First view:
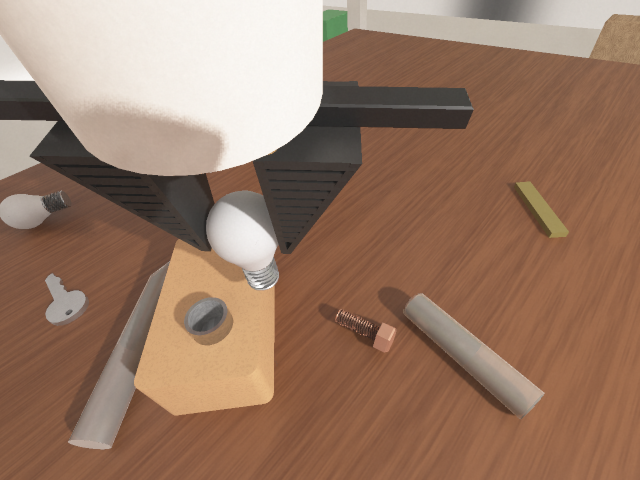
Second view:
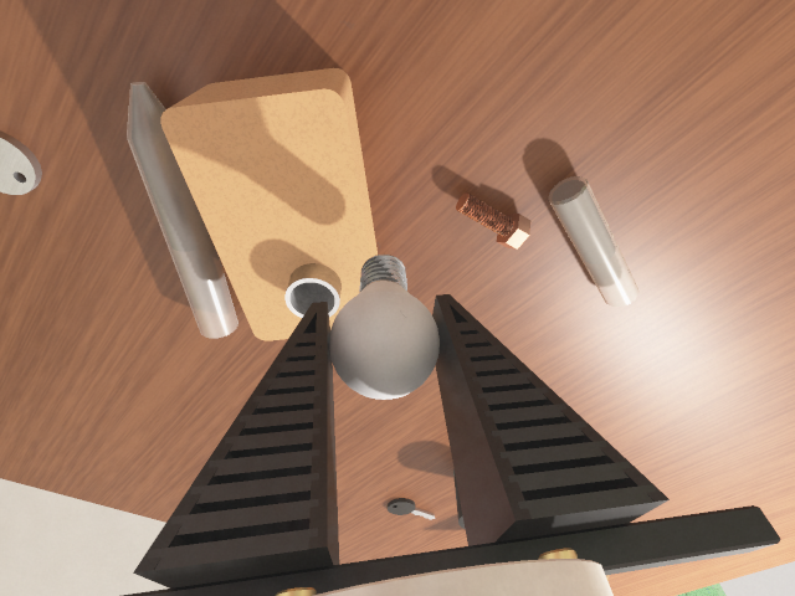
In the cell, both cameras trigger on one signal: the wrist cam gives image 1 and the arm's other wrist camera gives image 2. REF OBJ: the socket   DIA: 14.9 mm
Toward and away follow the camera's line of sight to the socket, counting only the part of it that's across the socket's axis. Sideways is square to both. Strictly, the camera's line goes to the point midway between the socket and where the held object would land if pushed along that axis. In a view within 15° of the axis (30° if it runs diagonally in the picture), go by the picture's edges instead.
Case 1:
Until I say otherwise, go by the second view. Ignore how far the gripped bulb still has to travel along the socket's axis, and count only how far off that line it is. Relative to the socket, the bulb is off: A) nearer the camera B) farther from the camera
A
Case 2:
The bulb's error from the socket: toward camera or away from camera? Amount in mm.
Toward camera, 17.7 mm.
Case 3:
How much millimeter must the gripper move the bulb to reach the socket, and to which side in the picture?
21.4 mm to the left
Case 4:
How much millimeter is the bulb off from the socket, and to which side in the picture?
21.4 mm to the right
